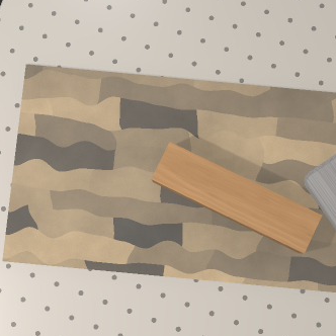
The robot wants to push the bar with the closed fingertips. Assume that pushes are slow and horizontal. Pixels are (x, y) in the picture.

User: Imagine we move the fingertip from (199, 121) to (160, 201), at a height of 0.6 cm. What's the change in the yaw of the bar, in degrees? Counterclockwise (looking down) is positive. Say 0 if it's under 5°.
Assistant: 36
